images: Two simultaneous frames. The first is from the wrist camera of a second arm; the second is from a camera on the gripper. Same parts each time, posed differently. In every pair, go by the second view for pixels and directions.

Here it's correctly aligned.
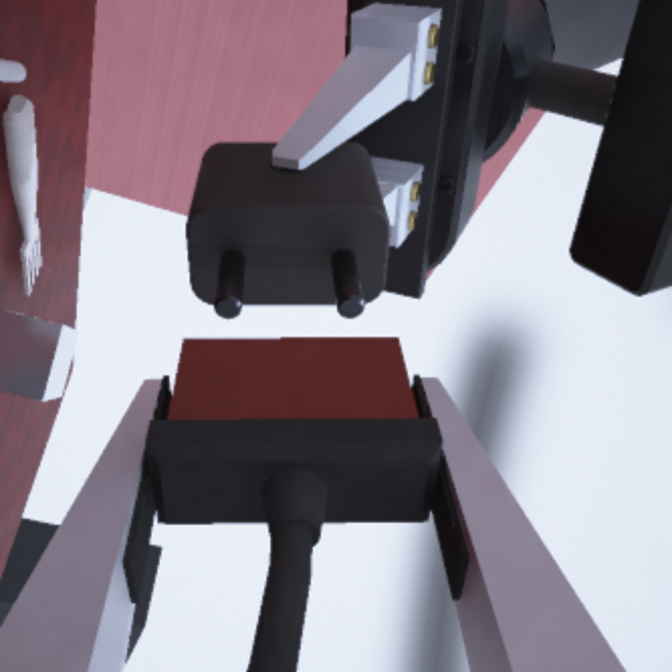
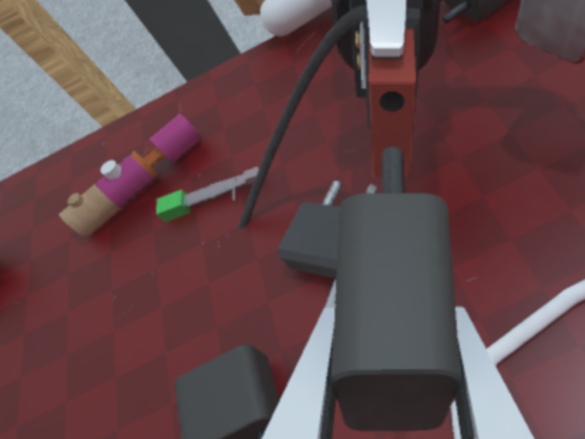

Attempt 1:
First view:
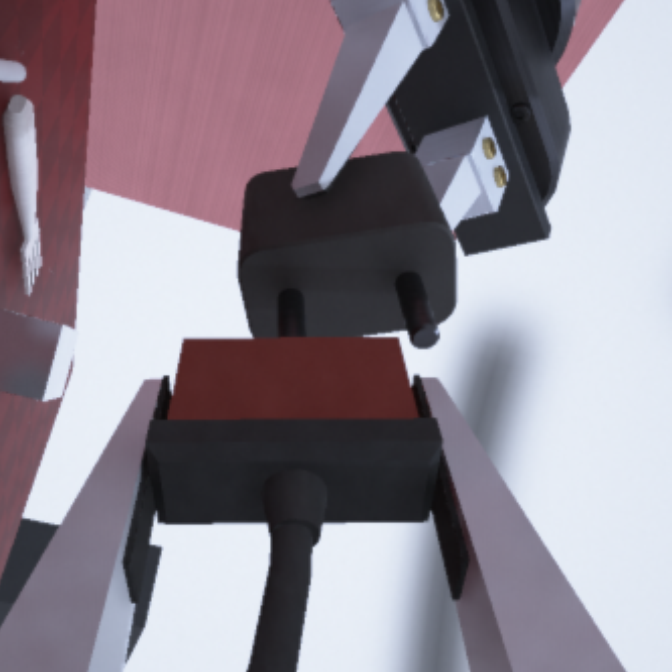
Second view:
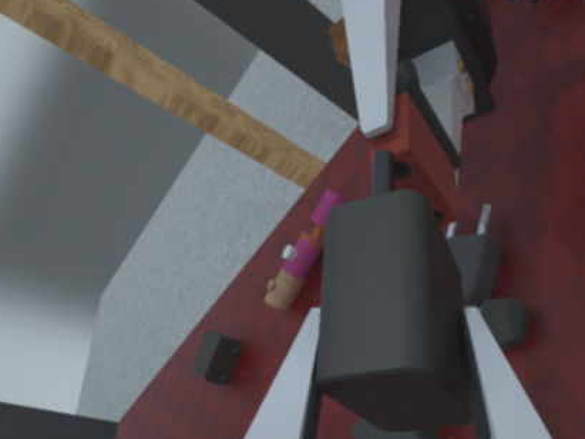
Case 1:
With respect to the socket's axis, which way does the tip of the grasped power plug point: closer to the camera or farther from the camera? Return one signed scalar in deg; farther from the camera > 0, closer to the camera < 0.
0

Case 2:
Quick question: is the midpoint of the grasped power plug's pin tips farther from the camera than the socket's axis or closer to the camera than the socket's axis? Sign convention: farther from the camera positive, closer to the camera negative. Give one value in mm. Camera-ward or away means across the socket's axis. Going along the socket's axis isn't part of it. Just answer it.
-9

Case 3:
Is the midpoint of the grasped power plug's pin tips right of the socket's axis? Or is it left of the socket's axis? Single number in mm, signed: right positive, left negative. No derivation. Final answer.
-4

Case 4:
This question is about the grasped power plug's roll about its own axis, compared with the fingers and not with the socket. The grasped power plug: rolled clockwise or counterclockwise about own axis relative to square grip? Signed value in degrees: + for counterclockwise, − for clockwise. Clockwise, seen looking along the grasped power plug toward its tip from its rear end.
20

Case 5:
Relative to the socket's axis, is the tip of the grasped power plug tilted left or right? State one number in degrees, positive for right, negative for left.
0

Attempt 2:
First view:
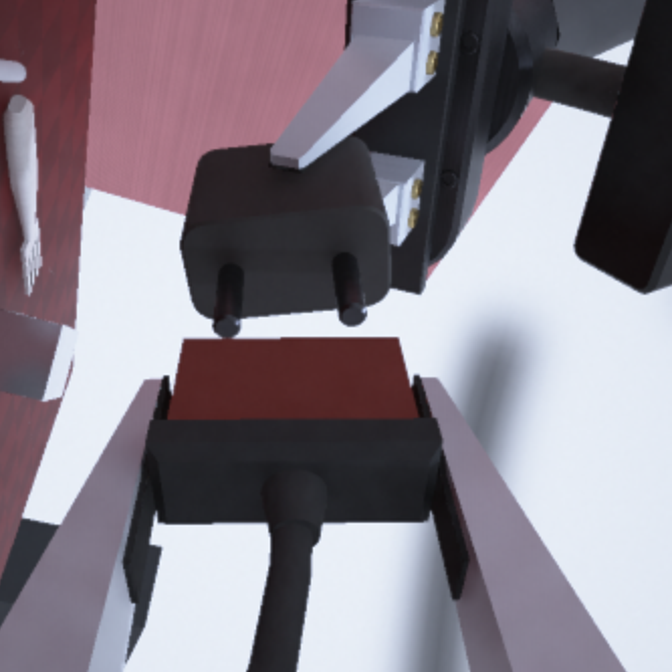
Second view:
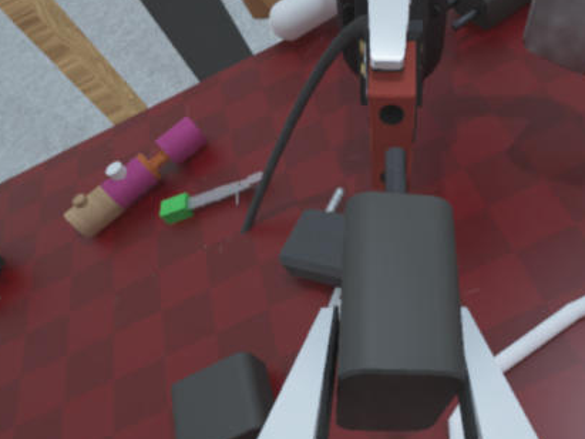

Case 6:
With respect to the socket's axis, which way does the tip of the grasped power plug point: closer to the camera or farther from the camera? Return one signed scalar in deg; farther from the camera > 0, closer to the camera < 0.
0

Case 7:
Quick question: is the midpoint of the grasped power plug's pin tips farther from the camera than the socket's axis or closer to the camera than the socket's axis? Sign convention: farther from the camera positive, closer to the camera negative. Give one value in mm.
0

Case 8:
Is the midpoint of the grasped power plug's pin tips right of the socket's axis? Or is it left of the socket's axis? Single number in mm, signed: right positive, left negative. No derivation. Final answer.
0

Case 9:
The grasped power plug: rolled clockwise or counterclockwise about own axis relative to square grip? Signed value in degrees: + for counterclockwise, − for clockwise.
-6

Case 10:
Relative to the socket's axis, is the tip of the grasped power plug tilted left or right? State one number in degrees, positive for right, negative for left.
-2

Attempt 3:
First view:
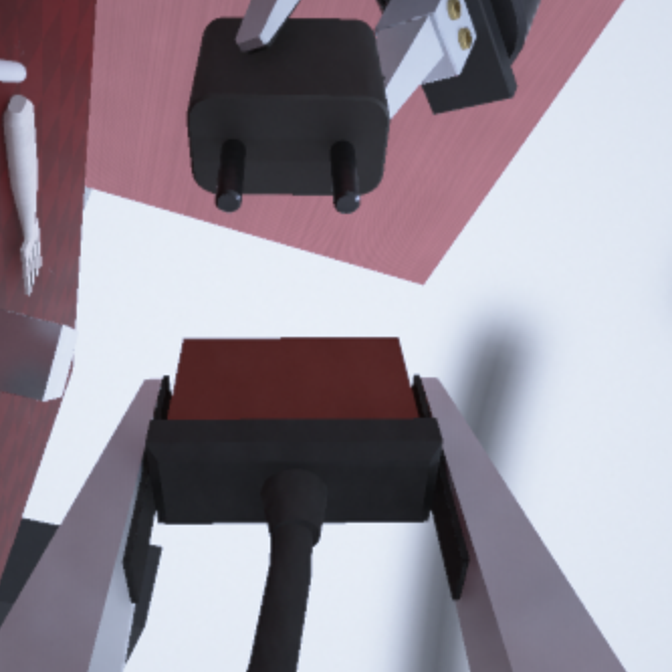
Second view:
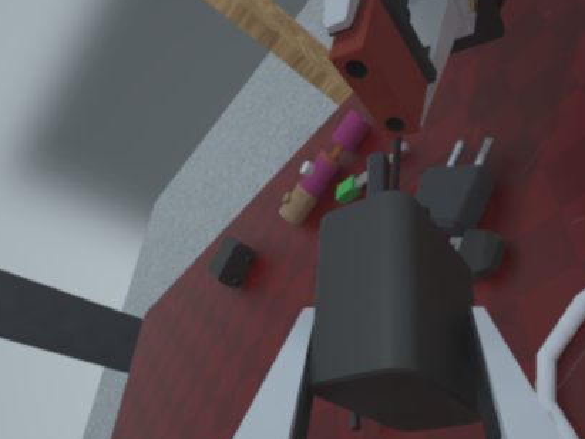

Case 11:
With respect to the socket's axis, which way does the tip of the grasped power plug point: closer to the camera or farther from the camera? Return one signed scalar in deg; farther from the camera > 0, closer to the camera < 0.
8

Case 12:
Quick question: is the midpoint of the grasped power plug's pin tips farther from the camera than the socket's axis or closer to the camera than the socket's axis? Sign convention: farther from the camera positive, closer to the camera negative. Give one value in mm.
-7

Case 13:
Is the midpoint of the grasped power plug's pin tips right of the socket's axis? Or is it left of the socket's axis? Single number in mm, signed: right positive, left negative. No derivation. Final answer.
9

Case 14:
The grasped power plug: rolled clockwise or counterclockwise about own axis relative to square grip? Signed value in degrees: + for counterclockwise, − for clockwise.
30

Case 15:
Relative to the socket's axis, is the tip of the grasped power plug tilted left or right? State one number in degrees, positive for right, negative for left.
-8

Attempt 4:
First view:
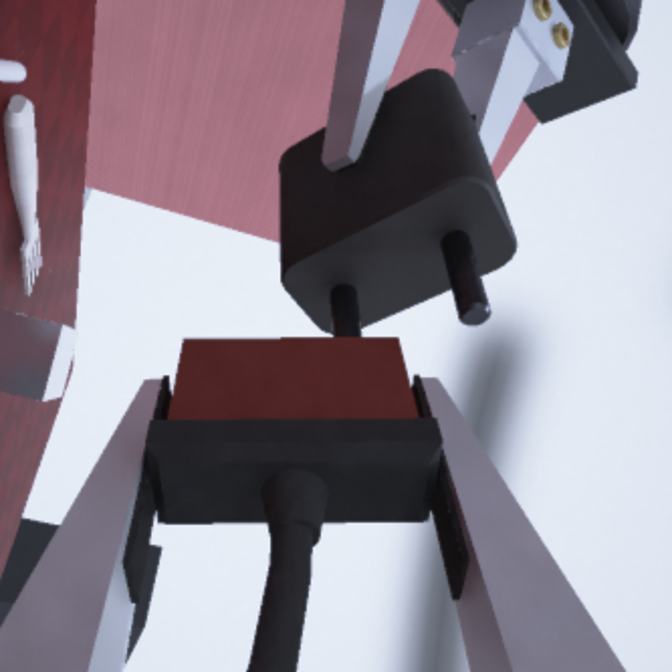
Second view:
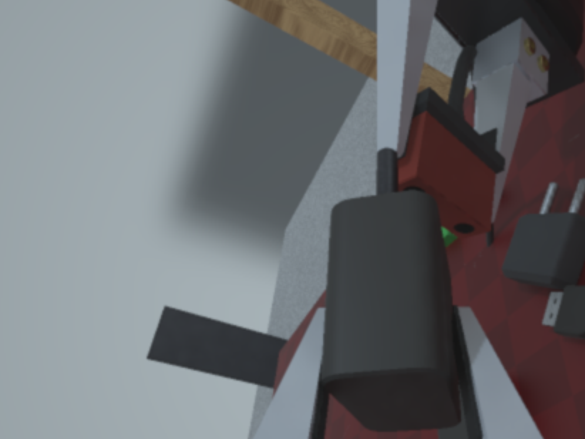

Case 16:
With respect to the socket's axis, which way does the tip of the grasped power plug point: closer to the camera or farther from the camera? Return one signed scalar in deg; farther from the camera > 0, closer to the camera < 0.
9

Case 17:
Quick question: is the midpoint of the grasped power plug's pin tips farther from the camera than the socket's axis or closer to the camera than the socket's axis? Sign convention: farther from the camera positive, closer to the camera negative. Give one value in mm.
-13

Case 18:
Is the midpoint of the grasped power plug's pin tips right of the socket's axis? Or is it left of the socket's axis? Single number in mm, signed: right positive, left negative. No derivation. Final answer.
-11

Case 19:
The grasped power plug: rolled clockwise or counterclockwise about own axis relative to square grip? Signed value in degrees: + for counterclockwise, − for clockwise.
12

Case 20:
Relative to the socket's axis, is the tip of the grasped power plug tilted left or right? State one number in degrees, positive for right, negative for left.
-9
